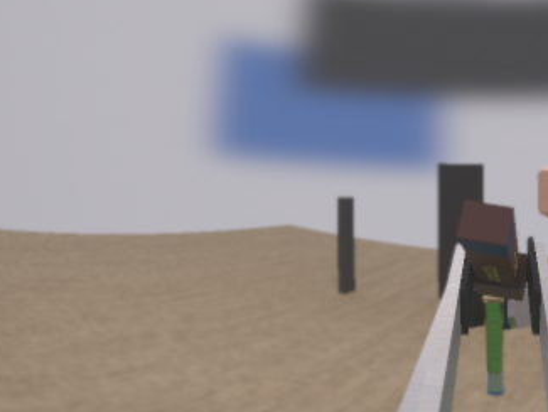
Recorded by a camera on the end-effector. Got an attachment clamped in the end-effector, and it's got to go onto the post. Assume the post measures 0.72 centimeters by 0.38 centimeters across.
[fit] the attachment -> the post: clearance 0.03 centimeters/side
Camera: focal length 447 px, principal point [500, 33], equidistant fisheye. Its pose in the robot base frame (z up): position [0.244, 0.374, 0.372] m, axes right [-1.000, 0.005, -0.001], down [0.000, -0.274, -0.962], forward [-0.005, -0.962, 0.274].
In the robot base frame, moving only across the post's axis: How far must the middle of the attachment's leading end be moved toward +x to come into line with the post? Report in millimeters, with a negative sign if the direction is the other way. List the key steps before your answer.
Move to the right ≈ -3.2 mm, along [-1.00, 0.00, 0.00]
Move away from the viewer ≈ 0.5 mm, along [0.00, -0.76, 0.65]
x: -3.2 × -1.0 + 0.5 × 0.0 = 3.2 mm
So: 3.2
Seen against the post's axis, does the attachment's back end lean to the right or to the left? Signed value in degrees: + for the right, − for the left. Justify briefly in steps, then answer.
Leading end at [503, 282]
50 mm back along its center line: [489, 237]
If it were straight, that would be at [505, 167]
The difference has a component of 15.3 px to the left
At about 4.46 px/mm, that's 15.3 / 4.46 = 3.4 mm
Its back end leans asin(3.4 / 50) = 4° that way, so its leading end points to the right
So: -4
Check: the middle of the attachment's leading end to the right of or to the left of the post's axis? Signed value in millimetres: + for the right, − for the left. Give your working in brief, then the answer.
Leading end at [503, 282], post at [493, 297]
Gap along the axis ≈ 10.0 mm
Pushed straight on, it lands at [503, 298]
Its miss has a component of 9.9 px to the right
Scale that way ≈ 3.06 px/mm
Offset = 9.9 / 3.06 = 3.2 mm
So: 3.2
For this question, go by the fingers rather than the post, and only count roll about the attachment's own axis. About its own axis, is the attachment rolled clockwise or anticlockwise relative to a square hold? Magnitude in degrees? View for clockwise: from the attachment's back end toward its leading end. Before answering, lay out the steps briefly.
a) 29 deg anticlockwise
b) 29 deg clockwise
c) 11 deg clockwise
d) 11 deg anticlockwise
Across its leading end, its midline runs from [481, 278] to [525, 285]
Square in the fingers, that would run from [481, 282] to [526, 281]
So it's rolled about 11° clockwise
So: c
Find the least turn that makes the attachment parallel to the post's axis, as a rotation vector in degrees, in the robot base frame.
[22, -3, 3]
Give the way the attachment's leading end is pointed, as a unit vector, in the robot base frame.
[-0.07, -0.89, -0.46]
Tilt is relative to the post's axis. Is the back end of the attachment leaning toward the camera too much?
Yes
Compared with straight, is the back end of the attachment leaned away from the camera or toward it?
Toward the camera
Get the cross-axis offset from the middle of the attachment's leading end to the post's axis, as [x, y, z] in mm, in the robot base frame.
[3.2, -0.3, 0.3]
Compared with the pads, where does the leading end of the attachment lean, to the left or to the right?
right
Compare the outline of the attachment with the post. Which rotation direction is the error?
Clockwise
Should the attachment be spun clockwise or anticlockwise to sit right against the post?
anticlockwise
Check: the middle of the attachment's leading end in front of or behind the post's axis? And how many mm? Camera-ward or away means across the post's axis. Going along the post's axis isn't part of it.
in front, 0.5 mm
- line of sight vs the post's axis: 31 deg
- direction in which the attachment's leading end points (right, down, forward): [0.06, 0.68, 0.73]
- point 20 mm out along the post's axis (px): [492, 263]
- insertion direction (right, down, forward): [0.00, 0.91, 0.42]
